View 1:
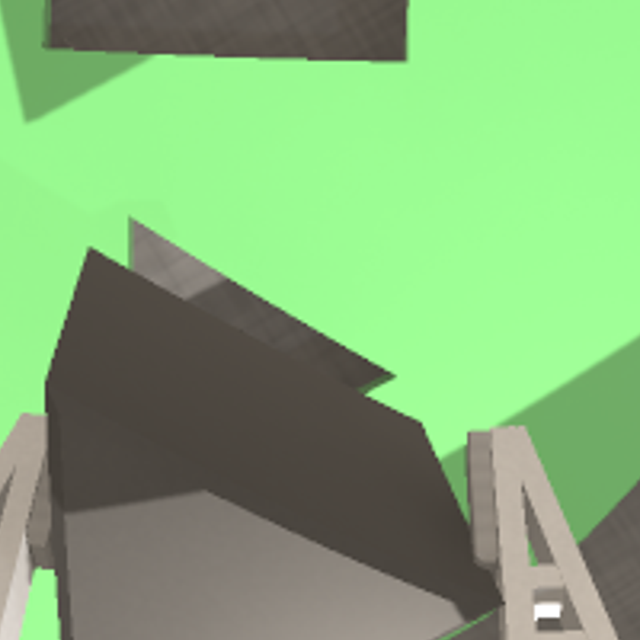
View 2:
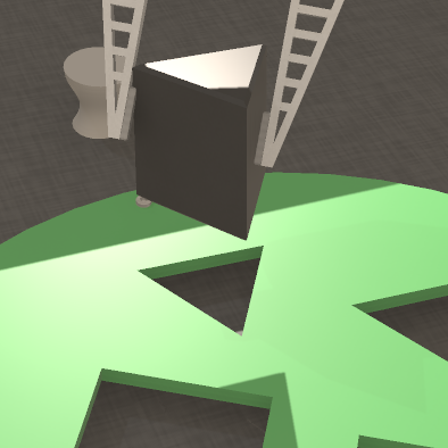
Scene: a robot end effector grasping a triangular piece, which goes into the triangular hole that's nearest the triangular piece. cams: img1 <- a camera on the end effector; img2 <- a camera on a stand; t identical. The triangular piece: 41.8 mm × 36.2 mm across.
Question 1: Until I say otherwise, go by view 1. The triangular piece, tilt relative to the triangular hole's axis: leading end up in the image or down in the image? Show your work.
Leading end at (203, 422)
30 mm back along its center line: (206, 545)
If it were straight, that would be at (177, 503)
The difference has a component of 42.2 px down in the image
At about 10.15 px/mm, that's 42.2 / 10.15 = 4.2 mm
Its tail end leans asin(4.2 / 30) = 8° that way, so its leading end points up in the image
Answer: up

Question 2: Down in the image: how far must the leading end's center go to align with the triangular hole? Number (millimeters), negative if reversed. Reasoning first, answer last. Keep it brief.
Leading end at (203, 422), triangular hole at (216, 372)
Gap along the axis ≈ 32.1 mm
Pushed straight in, it lands at (222, 364)
Its miss has a component of 7.8 px up in the image
Scale that way ≈ 7.04 px/mm
Offset = 7.8 / 7.04 = 1.1 mm
Answer: 1.1

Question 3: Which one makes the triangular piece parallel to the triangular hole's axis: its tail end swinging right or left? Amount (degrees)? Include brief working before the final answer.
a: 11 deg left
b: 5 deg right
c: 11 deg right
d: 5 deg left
Leading end at (203, 422)
30 mm back along its center line: (206, 545)
If it were straight, that would be at (177, 503)
The difference has a component of 27.6 px right
At about 11.23 px/mm, that's 27.6 / 11.23 = 2.5 mm
Its tail end leans asin(2.5 / 30) = 5° that way, so its leading end points left
Answer: d

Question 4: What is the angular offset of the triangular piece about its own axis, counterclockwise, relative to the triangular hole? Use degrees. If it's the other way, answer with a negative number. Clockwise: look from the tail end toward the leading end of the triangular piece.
1
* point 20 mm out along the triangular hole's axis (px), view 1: (204, 406)
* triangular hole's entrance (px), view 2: (214, 282)
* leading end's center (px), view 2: (216, 204)
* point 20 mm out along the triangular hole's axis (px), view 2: (217, 233)
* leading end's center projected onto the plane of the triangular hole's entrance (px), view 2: (211, 284)
